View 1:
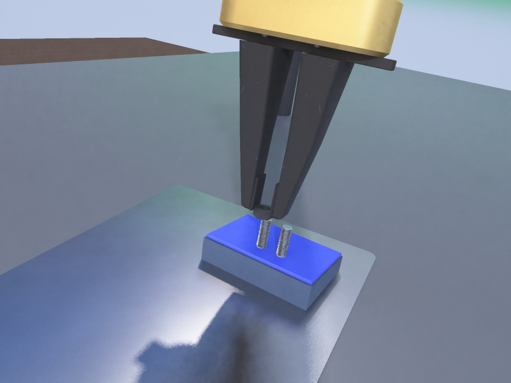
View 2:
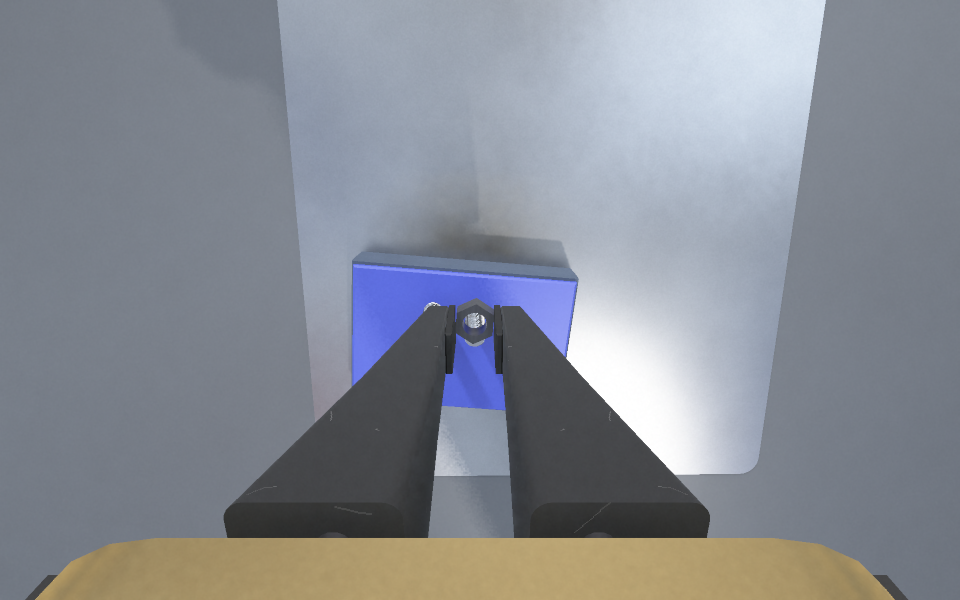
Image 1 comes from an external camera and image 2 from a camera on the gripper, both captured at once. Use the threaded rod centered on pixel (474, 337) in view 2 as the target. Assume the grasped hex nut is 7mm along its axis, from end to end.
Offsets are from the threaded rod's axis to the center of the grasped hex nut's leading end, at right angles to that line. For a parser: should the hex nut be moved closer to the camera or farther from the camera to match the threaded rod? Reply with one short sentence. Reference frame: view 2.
It should be moved farther from the camera.

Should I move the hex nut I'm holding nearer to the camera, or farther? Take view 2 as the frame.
I should move it farther.
